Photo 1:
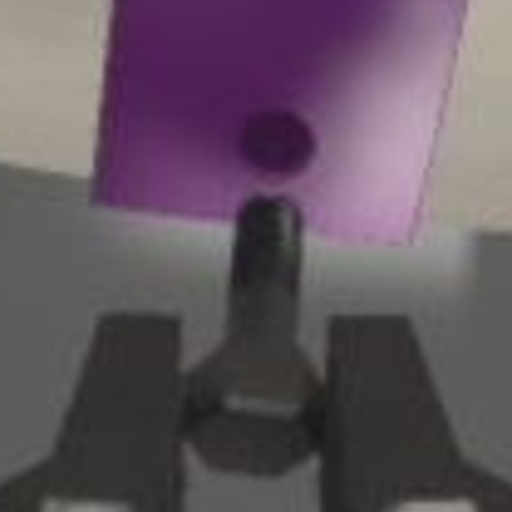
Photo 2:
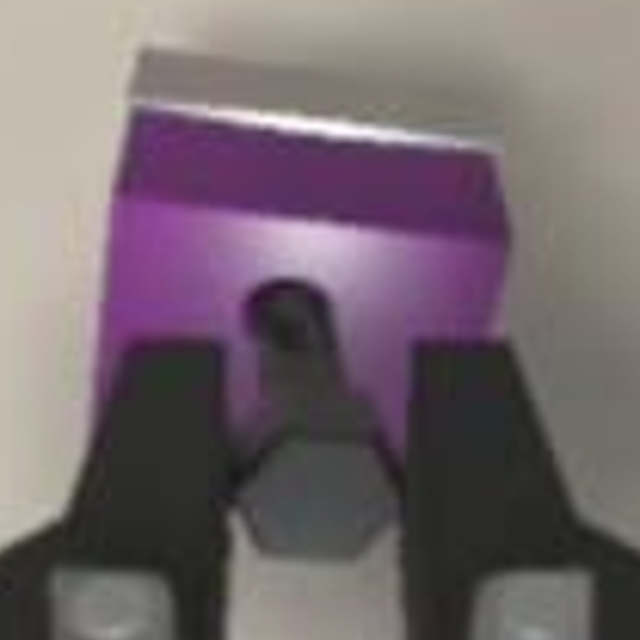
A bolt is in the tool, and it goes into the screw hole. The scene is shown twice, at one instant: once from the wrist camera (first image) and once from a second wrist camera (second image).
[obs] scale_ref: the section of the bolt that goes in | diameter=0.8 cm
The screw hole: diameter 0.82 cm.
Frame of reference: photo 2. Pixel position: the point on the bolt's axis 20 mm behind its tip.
(307, 422)

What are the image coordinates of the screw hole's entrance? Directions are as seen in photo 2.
(287, 314)

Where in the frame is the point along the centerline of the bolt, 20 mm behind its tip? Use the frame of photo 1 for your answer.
(260, 346)

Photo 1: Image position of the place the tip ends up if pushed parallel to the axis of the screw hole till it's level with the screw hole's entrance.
(268, 182)

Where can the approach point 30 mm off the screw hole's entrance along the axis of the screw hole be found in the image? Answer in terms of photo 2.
(283, 514)

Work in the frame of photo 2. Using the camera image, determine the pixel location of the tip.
(293, 323)

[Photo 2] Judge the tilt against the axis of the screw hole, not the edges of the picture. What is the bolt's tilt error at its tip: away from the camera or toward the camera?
The tip is off by 12° away from the camera.

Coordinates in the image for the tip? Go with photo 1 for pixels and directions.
(269, 216)

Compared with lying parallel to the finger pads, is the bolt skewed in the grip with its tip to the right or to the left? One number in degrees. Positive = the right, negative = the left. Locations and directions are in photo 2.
-4

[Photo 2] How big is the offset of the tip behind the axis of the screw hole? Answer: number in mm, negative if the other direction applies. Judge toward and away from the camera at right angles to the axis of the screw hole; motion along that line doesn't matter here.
-5.0

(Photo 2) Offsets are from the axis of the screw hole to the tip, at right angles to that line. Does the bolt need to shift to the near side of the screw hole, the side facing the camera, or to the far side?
far

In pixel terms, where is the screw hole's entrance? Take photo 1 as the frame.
(275, 146)

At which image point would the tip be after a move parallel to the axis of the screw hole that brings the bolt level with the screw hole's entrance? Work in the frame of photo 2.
(294, 276)
